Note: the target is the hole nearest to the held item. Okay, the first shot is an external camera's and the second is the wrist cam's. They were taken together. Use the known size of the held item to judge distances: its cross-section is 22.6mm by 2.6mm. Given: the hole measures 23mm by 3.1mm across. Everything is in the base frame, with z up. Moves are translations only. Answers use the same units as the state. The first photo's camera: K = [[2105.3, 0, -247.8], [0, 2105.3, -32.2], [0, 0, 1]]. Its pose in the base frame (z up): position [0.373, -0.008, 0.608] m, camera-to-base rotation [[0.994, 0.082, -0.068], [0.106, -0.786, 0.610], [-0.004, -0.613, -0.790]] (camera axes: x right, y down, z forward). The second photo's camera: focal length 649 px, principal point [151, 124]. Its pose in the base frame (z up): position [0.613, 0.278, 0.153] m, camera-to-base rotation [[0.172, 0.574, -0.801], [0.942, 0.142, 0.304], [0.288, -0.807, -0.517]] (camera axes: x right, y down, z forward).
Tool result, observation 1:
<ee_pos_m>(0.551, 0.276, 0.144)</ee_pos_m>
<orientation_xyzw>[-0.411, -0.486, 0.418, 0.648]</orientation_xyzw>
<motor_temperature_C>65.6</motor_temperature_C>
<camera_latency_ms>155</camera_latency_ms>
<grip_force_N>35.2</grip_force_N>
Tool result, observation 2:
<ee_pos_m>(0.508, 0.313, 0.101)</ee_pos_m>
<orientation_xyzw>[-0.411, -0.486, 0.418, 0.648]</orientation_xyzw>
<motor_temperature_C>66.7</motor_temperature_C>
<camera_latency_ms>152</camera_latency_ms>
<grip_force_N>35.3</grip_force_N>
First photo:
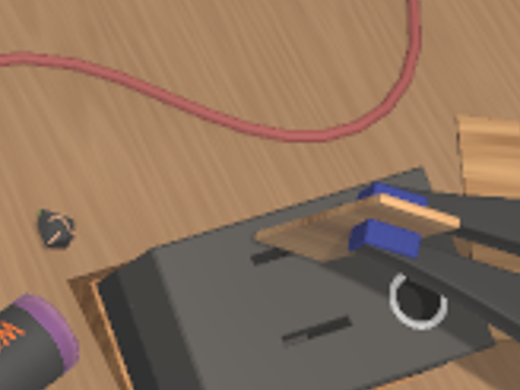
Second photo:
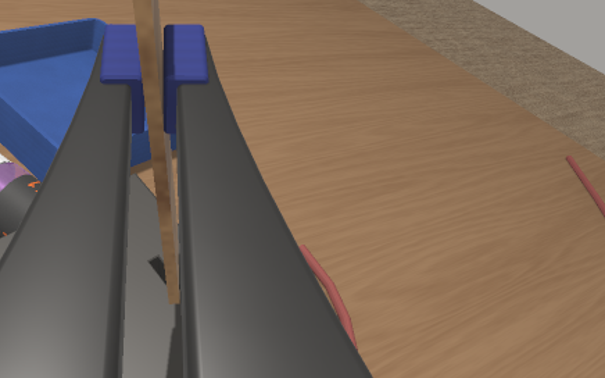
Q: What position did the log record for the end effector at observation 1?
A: (0.551, 0.276, 0.144)
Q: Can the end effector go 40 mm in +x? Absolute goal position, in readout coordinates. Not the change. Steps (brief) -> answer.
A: Now at (0.508, 0.313, 0.101)
Move by (0.040, 0.000, 0.000)
x: 0.508 + 0.040 = 0.548
y: 0.313 + 0.000 = 0.313
z: 0.101 + 0.000 = 0.101
So: (0.548, 0.313, 0.101)
